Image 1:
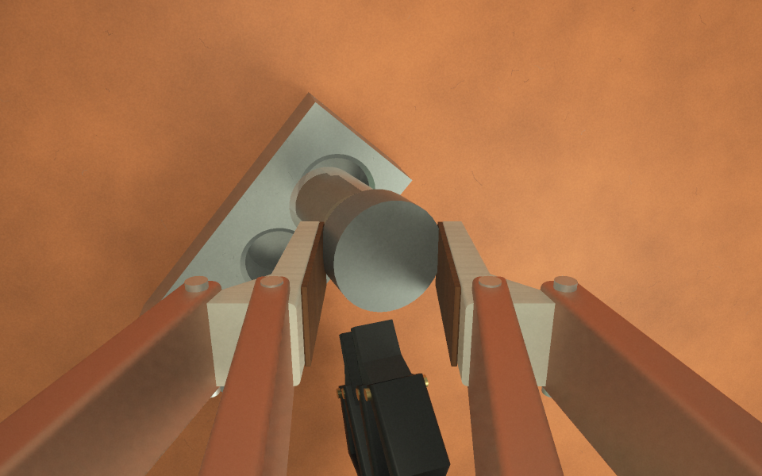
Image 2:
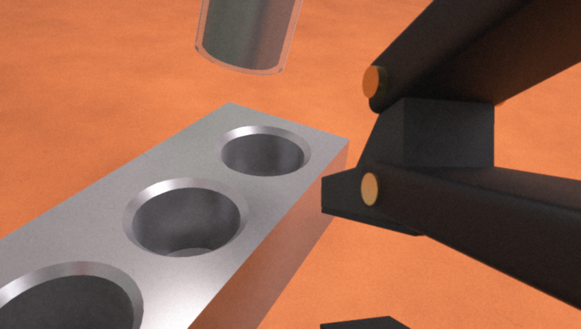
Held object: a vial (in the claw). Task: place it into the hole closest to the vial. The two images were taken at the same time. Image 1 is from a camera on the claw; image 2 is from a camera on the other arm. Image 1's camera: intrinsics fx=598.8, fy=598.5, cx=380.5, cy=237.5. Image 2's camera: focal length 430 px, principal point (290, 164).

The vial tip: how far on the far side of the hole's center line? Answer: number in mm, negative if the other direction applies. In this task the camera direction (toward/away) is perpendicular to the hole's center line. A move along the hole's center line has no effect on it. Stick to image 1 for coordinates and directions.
-6.5

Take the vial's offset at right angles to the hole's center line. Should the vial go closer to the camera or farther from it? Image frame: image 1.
Farther

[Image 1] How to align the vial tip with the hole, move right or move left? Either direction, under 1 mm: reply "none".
right
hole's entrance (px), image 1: (336, 192)
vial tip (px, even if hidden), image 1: (325, 203)
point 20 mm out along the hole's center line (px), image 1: (343, 207)
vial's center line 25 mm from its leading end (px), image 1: (350, 224)
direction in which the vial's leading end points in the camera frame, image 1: [-0.38, -0.31, 0.87]
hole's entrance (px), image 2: (263, 148)
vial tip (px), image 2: (239, 58)
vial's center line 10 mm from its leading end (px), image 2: (247, 23)
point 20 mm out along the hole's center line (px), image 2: (266, 89)
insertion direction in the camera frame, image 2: [-0.08, 0.84, 0.54]
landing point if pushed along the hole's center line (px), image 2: (238, 142)
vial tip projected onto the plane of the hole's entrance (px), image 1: (317, 182)

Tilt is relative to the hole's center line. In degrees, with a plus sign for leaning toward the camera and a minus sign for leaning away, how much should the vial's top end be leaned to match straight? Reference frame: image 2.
+3°
